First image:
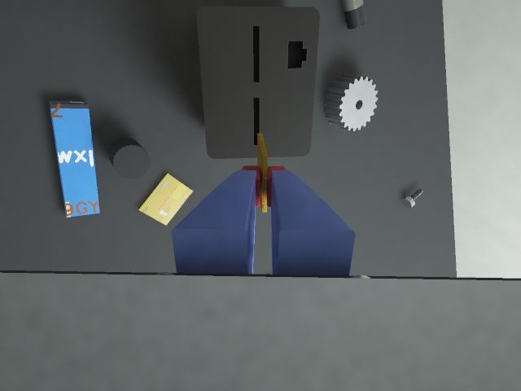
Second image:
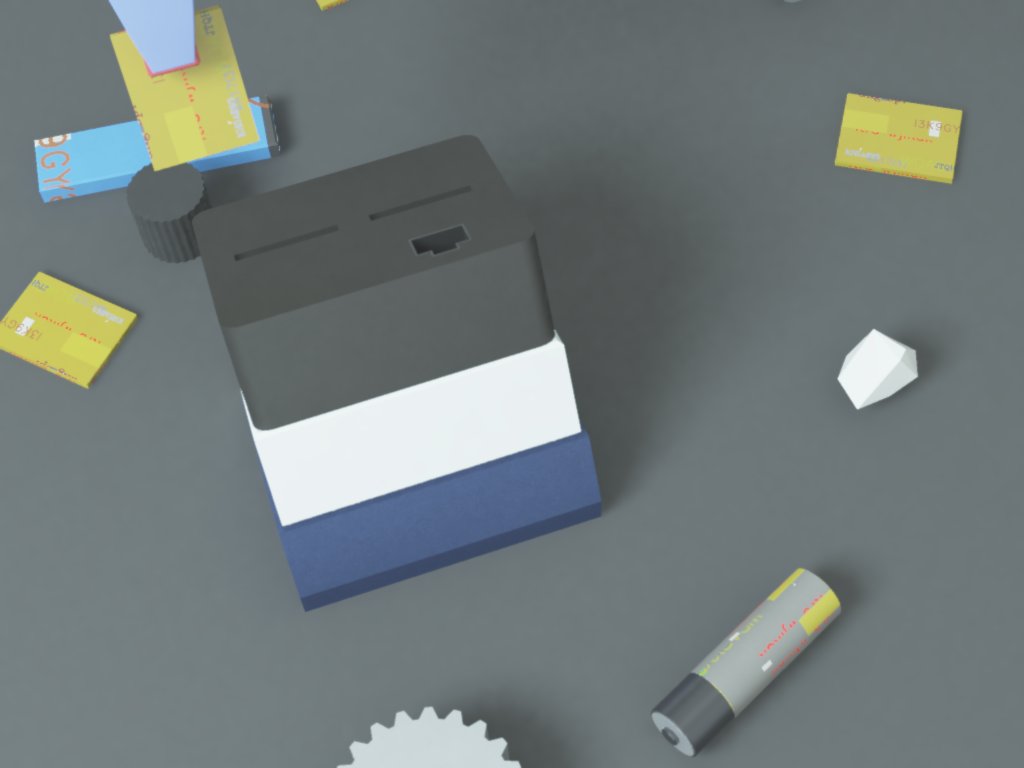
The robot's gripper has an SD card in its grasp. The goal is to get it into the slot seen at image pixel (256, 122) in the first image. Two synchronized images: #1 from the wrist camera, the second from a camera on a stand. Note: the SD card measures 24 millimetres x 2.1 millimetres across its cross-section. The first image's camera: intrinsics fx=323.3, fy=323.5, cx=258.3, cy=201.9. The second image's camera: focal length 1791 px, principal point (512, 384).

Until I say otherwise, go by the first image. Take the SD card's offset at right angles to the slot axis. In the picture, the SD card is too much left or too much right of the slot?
Too much left
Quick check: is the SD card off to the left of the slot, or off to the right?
It's off to the left.
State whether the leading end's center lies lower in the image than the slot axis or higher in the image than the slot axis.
lower
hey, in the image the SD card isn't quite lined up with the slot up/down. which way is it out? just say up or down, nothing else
down
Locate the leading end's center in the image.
(259, 158)
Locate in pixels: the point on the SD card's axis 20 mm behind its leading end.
(262, 173)
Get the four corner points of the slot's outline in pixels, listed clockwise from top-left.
(253, 97), (259, 97), (259, 144), (254, 145)
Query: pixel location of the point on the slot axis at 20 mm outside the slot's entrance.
(260, 131)
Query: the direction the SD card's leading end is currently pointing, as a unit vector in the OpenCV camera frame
[-0.06, -0.44, 0.90]
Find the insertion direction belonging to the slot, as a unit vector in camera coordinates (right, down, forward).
[-0.09, -0.44, 0.89]
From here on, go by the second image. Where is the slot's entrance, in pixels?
(286, 242)
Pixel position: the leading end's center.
(207, 154)
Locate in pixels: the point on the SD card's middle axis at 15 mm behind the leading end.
(188, 93)
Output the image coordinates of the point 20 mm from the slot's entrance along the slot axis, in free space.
(264, 167)
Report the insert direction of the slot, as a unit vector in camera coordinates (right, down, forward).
[0.18, 0.80, 0.57]
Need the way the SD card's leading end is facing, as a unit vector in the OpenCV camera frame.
[0.18, 0.82, 0.55]
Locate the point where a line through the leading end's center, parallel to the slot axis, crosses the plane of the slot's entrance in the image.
(238, 255)
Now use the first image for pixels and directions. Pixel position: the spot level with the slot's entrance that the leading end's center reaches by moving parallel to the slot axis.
(255, 143)
